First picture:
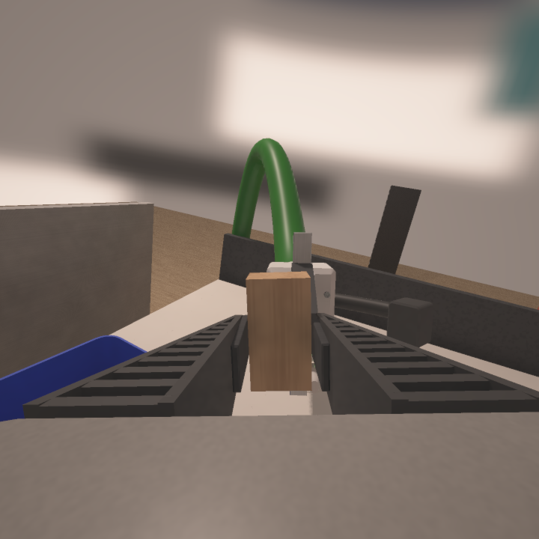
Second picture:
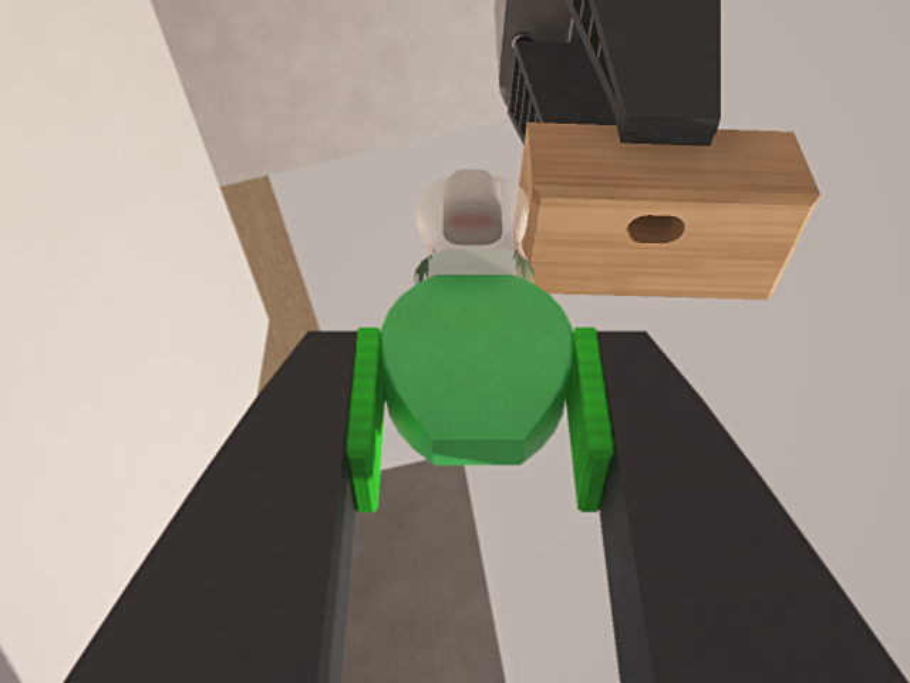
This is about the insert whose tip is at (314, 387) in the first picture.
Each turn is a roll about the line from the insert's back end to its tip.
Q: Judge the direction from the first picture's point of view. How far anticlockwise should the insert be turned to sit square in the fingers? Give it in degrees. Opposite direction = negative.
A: 0

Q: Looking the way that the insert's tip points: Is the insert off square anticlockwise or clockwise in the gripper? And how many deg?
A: 0°
